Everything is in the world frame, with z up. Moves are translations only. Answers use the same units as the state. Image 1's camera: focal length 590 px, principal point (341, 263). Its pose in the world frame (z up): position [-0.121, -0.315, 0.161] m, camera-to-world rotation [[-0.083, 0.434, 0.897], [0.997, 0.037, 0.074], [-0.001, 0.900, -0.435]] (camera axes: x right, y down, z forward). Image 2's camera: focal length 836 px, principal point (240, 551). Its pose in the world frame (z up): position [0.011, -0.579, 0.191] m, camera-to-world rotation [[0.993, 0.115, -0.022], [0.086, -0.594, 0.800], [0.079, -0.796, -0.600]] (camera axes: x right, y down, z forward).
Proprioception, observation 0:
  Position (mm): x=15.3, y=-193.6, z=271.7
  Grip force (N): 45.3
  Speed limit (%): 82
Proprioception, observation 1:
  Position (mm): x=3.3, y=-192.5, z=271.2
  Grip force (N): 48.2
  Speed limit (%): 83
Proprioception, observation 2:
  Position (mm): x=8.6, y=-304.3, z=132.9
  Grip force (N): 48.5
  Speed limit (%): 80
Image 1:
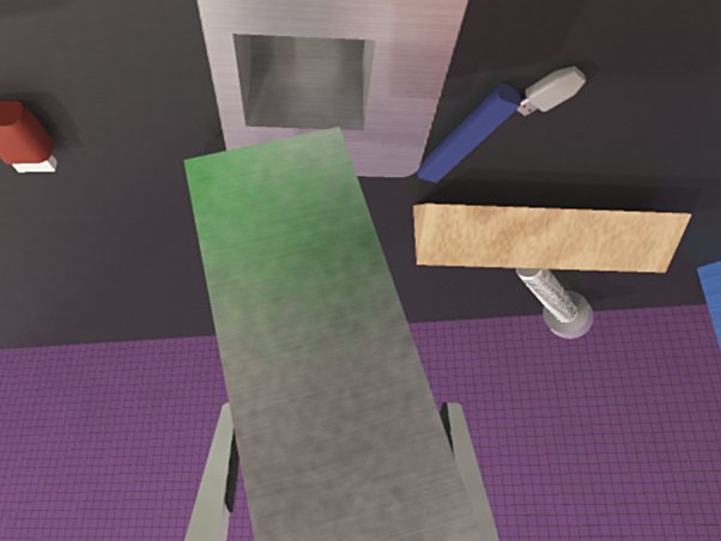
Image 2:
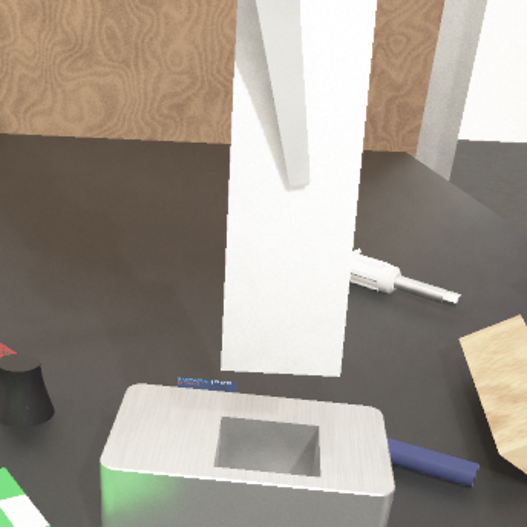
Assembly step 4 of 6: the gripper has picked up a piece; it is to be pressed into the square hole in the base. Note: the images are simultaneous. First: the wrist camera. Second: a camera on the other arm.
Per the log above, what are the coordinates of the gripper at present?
x=8.6, y=-304.3, z=132.9

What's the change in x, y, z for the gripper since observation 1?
x=5.3, y=-111.8, z=-138.3
